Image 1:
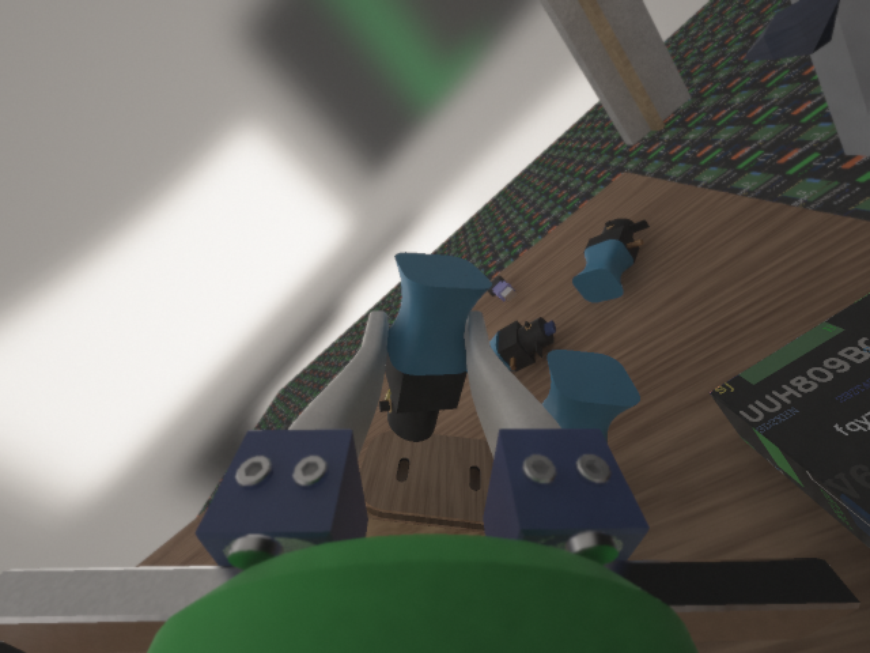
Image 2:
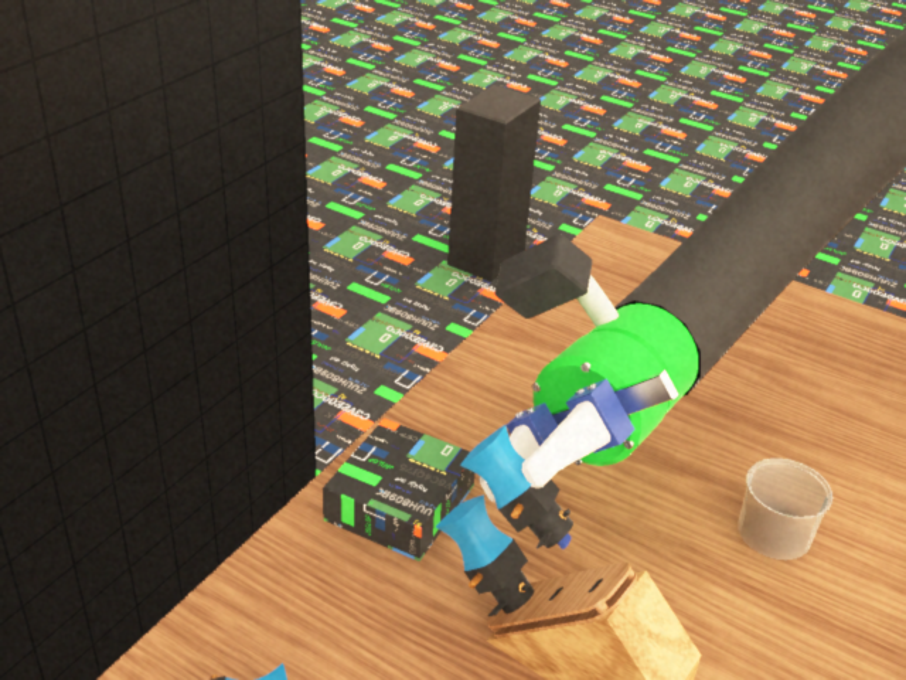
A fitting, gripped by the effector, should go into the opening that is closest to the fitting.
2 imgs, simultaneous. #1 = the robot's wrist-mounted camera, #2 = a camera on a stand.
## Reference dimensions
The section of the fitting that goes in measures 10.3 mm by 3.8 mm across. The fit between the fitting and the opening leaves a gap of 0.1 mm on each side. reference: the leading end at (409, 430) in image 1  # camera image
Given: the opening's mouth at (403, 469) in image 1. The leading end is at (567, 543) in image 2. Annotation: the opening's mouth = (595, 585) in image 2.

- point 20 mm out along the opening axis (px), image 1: (403, 434)
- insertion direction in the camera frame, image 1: [-0.06, 0.85, 0.53]
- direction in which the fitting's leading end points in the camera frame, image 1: [-0.18, 0.86, 0.47]
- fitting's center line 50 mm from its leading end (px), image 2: (497, 461)
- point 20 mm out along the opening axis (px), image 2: (572, 550)
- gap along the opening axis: 23 mm
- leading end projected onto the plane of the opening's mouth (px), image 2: (594, 584)
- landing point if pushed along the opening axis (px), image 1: (407, 472)
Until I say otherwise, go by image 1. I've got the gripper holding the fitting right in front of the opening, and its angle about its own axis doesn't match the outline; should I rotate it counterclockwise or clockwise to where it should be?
Rotate it 22° clockwise.
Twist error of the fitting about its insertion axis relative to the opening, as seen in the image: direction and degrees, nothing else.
counterclockwise 22°
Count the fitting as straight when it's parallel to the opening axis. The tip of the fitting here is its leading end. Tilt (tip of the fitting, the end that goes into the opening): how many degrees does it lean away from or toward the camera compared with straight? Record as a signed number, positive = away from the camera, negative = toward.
-3°
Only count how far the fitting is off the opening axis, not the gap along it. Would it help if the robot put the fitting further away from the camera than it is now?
Yes
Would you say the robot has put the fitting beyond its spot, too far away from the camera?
No
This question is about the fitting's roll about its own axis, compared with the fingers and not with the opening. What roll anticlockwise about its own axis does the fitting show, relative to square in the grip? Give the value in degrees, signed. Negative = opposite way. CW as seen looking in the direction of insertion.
16
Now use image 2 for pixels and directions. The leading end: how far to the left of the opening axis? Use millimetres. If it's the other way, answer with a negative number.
0
